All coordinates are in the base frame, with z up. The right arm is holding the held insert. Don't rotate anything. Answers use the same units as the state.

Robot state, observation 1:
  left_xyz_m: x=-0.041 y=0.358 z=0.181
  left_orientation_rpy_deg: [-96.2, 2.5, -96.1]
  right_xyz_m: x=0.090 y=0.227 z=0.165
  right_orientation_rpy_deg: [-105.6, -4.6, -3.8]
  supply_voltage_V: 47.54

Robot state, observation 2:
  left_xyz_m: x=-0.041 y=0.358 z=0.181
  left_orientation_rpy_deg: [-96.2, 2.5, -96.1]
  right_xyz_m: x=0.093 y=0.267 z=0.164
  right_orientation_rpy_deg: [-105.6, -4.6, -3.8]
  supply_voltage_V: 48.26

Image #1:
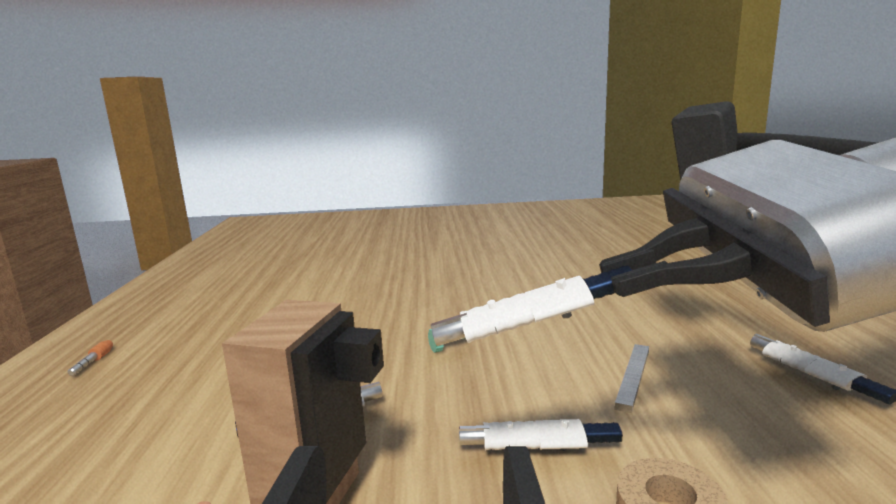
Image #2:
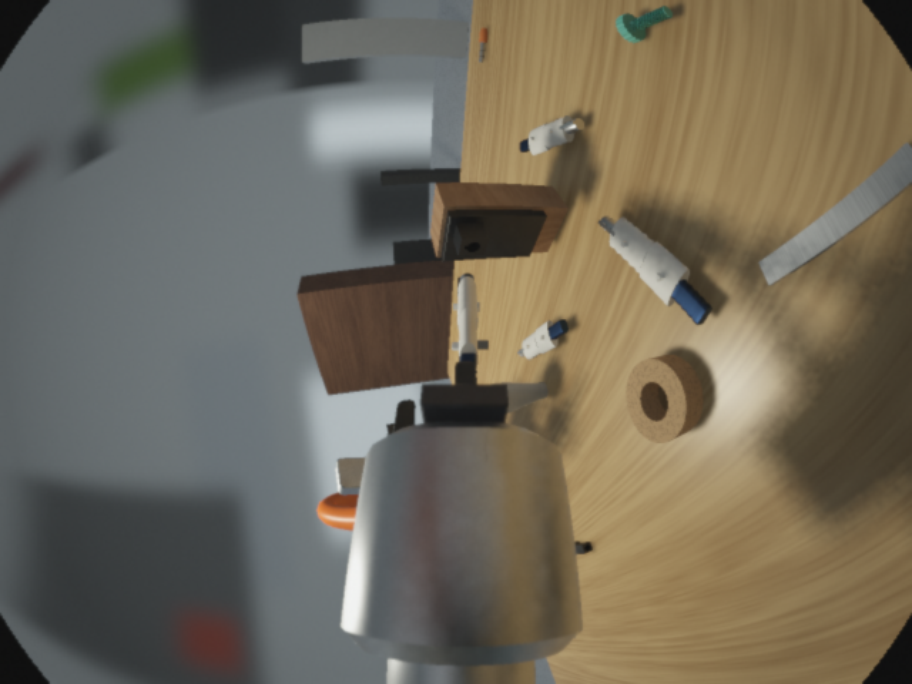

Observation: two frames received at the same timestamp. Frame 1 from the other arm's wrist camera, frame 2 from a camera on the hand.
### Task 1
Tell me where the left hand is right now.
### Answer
x=-0.041 y=0.358 z=0.181
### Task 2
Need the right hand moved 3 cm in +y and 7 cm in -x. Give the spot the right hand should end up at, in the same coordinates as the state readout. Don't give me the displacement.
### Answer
x=0.023 y=0.297 z=0.164
